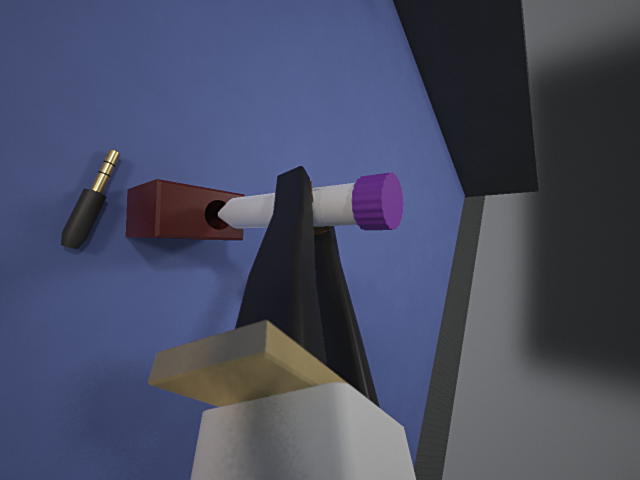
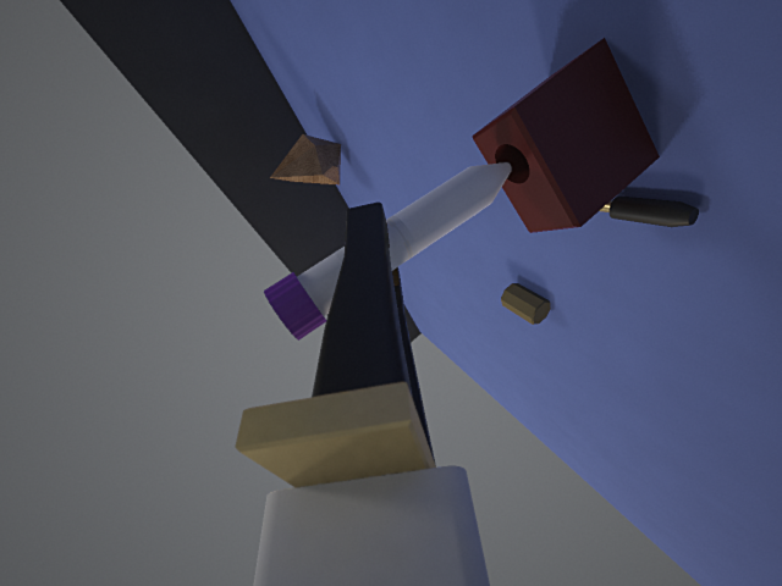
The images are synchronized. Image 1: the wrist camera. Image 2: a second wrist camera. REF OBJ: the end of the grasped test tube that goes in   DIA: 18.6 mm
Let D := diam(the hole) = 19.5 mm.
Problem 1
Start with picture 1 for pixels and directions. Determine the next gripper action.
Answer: Swing the grasped test tube's back end 5 degrees to the near side, pivoting on its leading end. Then guide it straight in.
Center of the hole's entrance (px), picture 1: (219, 214)
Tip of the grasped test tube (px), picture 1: (221, 214)
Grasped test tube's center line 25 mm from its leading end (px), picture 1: (246, 212)
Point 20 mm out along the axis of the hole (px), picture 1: (236, 213)
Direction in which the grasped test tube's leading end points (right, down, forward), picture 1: [-0.81, -0.01, 0.59]
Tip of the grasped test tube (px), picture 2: (507, 167)
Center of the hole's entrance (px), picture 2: (511, 164)
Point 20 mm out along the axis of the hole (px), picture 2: (479, 190)
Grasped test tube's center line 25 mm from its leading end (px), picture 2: (464, 196)
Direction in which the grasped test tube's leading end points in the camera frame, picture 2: [0.81, -0.56, 0.18]
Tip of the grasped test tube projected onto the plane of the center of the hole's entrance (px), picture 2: (511, 164)
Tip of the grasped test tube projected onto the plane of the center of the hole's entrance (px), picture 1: (219, 214)
